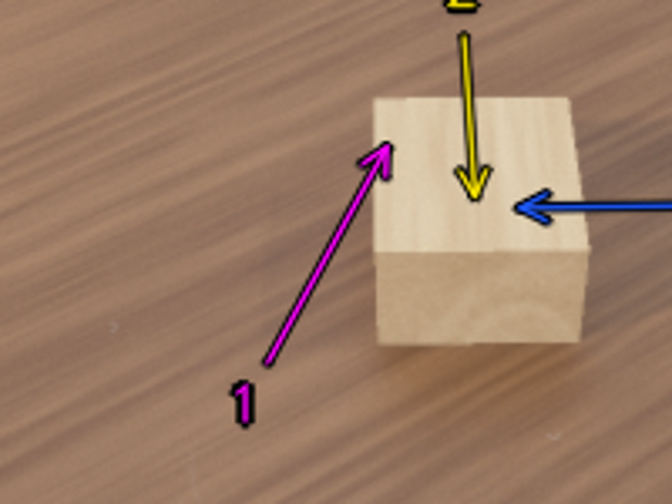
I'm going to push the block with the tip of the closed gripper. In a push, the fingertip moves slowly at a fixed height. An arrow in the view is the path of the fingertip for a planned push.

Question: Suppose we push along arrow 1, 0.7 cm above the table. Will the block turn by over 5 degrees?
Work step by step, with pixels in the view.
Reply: The push goes from [267, 362] to [386, 147].
In the view, it goes mostly up.
The center of mass is at [475, 217].
The push's line passes left of the center of mass.
Pushing up, left of the center of mass, turns it clockwise.
Answer: Yes.
